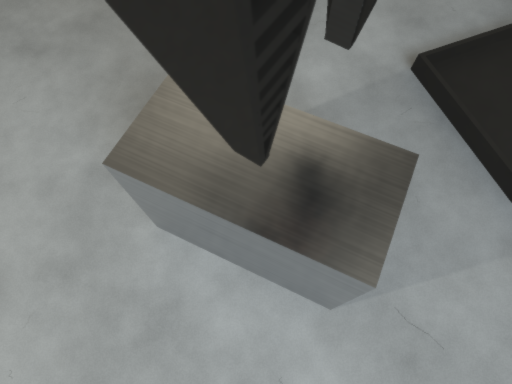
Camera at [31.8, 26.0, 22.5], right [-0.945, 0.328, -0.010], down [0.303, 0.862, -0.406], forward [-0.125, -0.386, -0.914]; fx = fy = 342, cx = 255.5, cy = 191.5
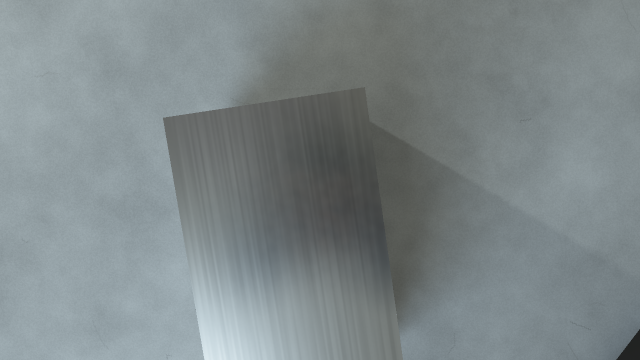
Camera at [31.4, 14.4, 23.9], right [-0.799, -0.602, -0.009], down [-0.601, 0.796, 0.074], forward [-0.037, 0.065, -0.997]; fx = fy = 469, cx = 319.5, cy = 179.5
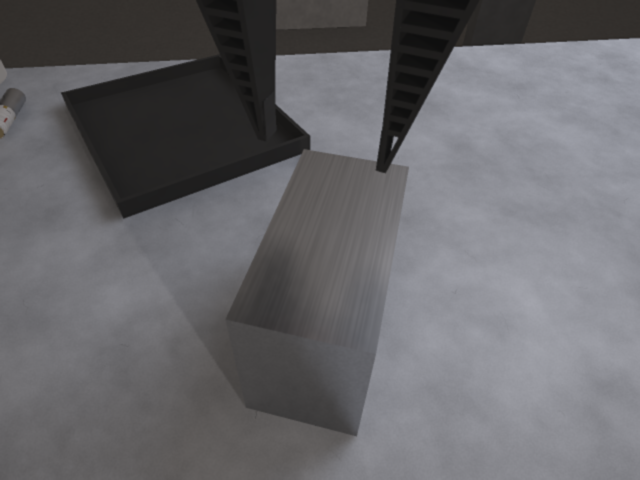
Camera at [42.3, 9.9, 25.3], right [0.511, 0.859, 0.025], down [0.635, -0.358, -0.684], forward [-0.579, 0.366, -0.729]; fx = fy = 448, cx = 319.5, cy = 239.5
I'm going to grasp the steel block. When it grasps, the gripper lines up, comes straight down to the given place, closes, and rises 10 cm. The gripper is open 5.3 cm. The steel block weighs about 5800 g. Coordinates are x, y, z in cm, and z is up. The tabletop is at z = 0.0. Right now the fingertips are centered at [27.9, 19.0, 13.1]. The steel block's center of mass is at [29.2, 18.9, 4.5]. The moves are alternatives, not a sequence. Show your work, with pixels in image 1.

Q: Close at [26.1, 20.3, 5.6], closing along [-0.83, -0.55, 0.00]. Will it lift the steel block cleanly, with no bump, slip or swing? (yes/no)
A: Open fingertips: [296, 234] and [350, 161]
Their height above the table: 5.6 cm
Way in: a finger hits the steel block at [294, 203].
Answer: no

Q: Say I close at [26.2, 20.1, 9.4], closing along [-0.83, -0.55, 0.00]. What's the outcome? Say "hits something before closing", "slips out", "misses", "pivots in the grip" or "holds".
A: Open fingertips: [300, 204] and [365, 118]
Their height above the table: 9.4 cm
Way in: clear.
Between the pads: nothing. They close 0.3 cm short of it.
Answer: misses
